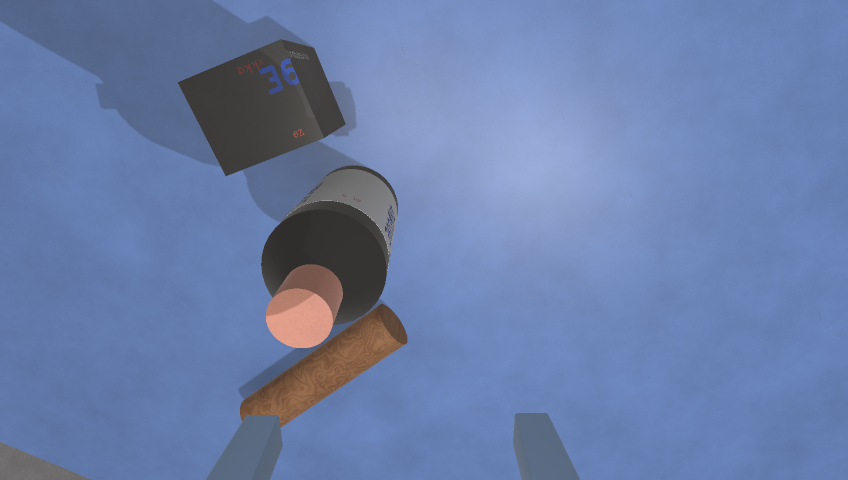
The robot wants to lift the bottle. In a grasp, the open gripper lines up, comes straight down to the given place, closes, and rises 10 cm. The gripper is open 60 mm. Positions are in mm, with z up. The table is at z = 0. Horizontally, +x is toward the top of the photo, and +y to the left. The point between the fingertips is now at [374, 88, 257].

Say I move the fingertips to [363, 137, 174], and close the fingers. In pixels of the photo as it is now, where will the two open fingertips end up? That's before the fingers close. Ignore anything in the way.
[224, 315] and [364, 314]

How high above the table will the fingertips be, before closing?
174 mm

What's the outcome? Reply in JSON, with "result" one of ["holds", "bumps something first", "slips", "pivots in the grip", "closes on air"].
{"result": "holds"}

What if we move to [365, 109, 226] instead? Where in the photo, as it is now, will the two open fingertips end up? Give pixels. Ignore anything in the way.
[247, 387] and [431, 386]

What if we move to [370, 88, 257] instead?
[282, 444] and [512, 442]
